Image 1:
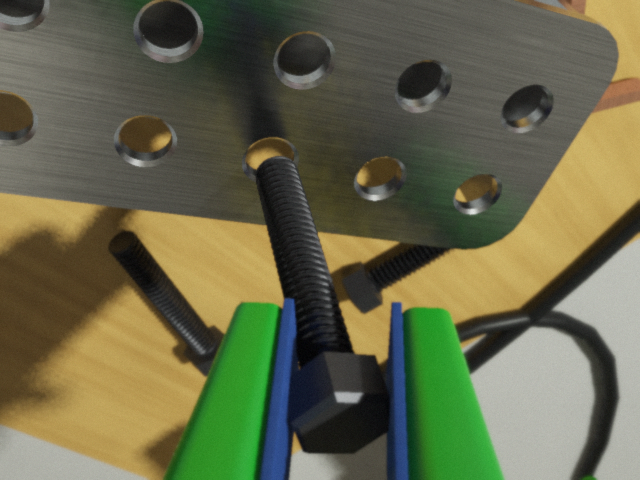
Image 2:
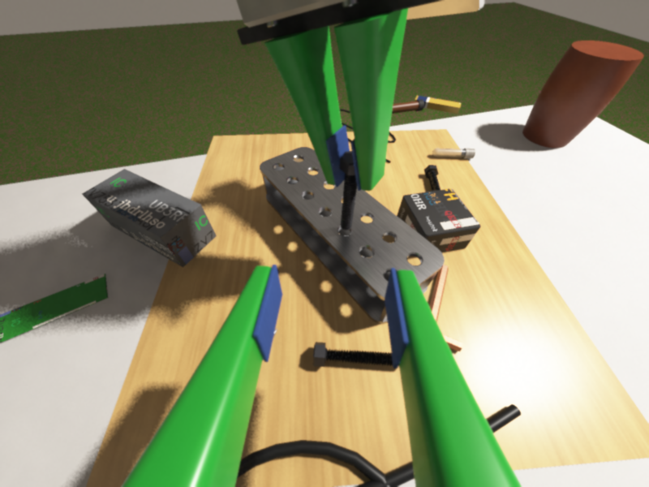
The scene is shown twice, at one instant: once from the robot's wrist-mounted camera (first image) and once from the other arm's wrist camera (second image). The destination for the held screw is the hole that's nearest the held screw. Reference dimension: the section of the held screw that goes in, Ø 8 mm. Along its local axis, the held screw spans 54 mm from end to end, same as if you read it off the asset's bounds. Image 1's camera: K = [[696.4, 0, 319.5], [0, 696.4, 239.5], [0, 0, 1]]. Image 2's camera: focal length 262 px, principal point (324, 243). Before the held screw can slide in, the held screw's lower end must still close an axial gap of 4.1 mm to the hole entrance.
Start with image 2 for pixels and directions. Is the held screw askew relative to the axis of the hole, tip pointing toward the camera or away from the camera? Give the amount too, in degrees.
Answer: 0°
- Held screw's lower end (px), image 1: (276, 172)
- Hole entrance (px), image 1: (270, 161)
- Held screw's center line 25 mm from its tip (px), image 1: (302, 267)
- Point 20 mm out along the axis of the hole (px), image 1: (289, 232)
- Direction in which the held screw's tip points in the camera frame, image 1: [-0.21, -0.66, 0.72]
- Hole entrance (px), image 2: (344, 230)
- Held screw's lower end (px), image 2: (346, 226)
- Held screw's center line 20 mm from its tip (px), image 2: (348, 204)
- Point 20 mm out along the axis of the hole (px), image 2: (346, 209)
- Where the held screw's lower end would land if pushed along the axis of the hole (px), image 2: (345, 230)
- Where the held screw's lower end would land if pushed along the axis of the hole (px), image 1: (272, 159)
